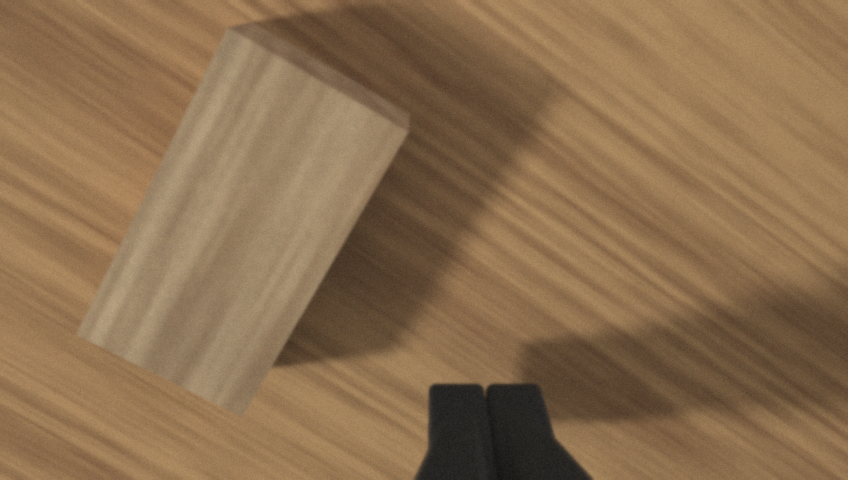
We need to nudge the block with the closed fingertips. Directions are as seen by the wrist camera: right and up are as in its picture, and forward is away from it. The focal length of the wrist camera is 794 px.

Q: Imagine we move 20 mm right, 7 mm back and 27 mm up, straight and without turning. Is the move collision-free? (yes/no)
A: yes
